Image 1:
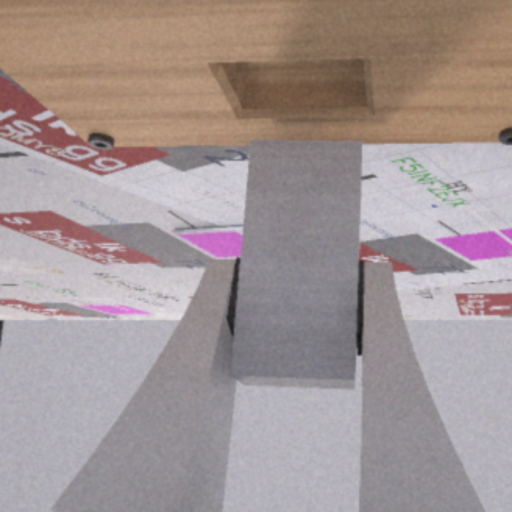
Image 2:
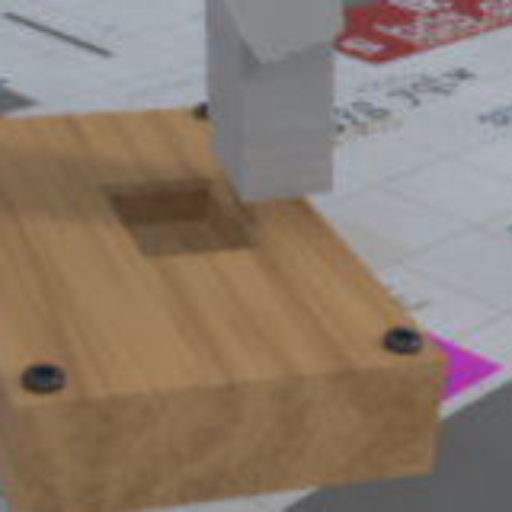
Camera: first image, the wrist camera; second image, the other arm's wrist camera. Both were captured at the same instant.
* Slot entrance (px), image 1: (297, 91)
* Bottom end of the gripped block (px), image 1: (309, 158)
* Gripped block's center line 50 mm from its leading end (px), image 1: (297, 361)
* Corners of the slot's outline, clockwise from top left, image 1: (217, 67), (362, 63), (367, 113), (242, 115)
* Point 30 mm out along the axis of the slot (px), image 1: (290, 224)
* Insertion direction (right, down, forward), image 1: [0.04, -0.98, 0.18]
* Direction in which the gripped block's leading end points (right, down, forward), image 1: [0.04, -0.96, 0.26]
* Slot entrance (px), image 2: (179, 215)
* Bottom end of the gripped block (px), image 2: (268, 169)
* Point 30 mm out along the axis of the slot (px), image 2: (187, 62)
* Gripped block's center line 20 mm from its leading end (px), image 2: (268, 69)
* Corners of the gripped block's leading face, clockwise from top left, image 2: (208, 149), (292, 139), (332, 191), (243, 203)
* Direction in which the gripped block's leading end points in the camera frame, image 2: [0.02, 0.88, 0.48]
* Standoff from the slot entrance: 7.9 mm
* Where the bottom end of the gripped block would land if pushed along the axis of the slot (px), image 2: (265, 208)
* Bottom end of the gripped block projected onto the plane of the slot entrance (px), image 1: (310, 128)
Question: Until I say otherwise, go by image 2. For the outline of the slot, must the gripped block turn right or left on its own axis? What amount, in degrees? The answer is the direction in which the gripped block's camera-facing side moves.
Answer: Right, 3°
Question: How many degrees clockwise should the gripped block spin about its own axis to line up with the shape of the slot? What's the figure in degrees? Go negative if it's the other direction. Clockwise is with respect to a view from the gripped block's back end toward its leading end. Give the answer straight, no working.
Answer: -3
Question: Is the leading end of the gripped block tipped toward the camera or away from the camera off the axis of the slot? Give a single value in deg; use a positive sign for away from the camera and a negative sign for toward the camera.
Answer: 1
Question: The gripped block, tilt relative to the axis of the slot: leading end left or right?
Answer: Right
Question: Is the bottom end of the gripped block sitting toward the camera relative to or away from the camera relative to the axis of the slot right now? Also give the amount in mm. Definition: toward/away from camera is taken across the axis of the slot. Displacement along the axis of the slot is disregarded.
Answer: Away, 6.2 mm
